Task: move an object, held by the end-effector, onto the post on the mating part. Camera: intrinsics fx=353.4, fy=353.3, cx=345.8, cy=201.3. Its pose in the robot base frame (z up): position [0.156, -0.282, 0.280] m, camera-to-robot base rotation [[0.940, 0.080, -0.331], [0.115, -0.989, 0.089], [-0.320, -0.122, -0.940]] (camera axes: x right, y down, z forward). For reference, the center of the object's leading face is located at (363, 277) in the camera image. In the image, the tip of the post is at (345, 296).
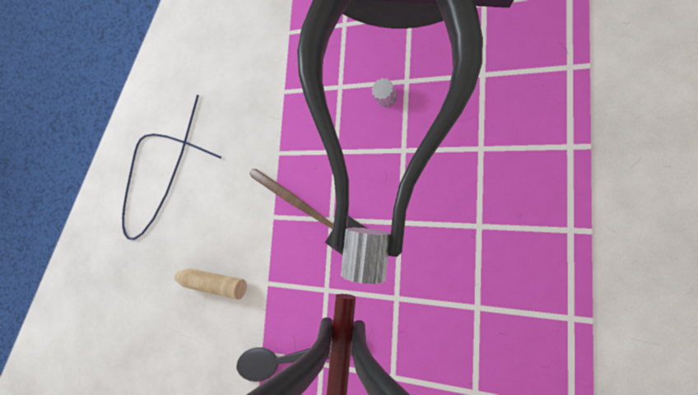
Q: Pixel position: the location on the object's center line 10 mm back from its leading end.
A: (365, 252)
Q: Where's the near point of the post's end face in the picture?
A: (345, 298)
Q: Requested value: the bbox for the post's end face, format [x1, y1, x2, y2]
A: [335, 293, 356, 298]
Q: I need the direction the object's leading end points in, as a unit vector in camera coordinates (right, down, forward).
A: [-0.11, 0.99, 0.05]
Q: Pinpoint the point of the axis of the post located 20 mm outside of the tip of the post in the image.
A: (350, 246)
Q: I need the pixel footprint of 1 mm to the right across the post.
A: 2.5
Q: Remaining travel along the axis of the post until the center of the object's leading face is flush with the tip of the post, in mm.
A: 8.7 mm
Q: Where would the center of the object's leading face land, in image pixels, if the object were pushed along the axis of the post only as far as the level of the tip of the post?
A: (361, 299)
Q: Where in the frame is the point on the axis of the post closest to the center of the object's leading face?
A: (347, 274)
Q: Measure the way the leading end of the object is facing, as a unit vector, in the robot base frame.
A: [-0.04, -0.99, -0.13]
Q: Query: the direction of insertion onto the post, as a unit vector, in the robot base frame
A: [0.00, -1.00, -0.07]
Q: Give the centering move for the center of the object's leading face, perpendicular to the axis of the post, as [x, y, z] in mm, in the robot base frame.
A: [-6.8, 0.1, -1.4]
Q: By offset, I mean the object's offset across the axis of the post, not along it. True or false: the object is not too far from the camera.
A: True
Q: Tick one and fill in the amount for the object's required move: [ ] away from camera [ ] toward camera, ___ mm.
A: Away from camera, 3.3 mm
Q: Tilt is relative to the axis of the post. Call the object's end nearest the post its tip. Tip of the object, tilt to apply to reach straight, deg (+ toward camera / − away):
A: 4°
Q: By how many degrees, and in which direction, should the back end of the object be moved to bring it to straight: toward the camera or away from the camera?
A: 4°, away from the camera
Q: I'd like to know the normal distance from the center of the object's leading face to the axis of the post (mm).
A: 6.9
